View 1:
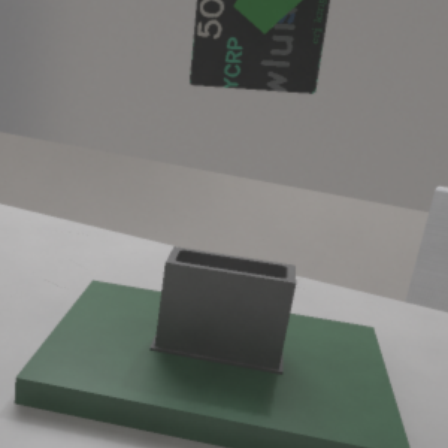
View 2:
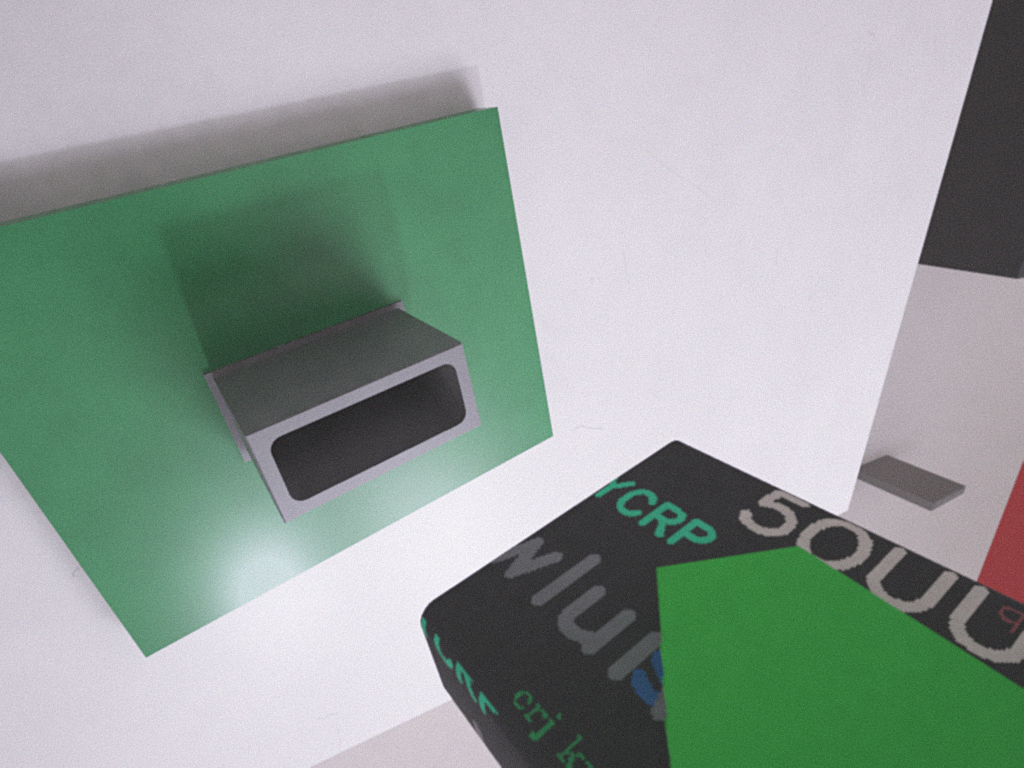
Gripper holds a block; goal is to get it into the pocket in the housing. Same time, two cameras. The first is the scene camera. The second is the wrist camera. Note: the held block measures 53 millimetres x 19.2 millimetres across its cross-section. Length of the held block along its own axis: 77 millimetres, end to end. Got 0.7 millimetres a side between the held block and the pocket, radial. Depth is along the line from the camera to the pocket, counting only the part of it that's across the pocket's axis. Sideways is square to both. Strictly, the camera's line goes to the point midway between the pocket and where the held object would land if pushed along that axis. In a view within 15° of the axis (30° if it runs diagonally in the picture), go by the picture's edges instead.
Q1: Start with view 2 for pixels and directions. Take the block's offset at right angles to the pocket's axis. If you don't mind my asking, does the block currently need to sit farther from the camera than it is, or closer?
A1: farther
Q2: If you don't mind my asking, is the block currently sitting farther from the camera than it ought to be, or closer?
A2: closer
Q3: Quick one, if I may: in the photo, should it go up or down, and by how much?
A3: Down, 8 mm
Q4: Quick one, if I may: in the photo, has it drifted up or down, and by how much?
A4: Up, 8 mm
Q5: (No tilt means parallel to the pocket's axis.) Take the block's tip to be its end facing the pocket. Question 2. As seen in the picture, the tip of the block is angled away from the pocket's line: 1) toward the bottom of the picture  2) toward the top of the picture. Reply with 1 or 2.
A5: 1
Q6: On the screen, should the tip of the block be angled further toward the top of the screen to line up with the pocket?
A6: Yes
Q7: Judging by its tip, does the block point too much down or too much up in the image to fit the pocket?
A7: down
